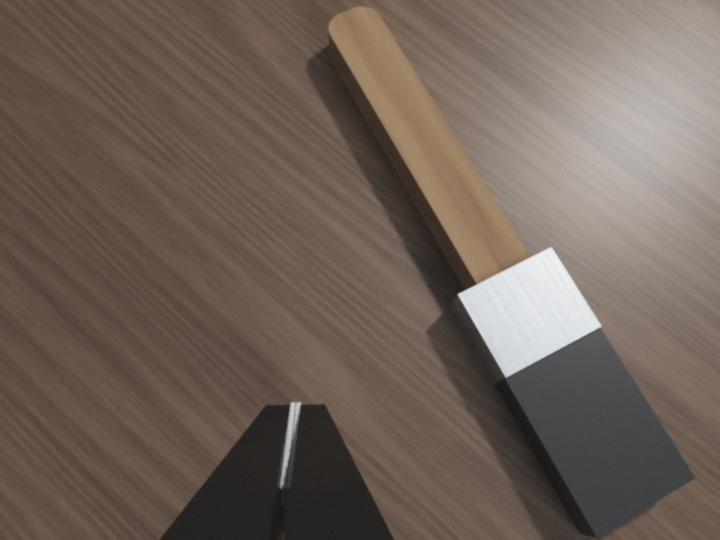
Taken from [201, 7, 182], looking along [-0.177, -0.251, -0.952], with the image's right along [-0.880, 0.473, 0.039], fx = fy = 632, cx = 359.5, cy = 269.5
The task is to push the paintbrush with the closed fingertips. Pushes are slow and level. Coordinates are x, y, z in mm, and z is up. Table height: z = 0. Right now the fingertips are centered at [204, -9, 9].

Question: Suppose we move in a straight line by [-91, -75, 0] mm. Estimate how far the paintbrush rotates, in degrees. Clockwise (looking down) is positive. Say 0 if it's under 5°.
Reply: 19

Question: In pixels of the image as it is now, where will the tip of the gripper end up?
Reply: [446, 75]

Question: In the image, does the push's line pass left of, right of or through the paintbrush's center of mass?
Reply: Left of it

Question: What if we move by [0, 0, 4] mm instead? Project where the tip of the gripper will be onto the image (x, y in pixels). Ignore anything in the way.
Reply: [295, 420]

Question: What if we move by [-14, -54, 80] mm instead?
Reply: [203, 64]

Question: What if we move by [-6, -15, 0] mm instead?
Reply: [291, 362]

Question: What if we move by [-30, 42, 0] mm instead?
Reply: [472, 511]
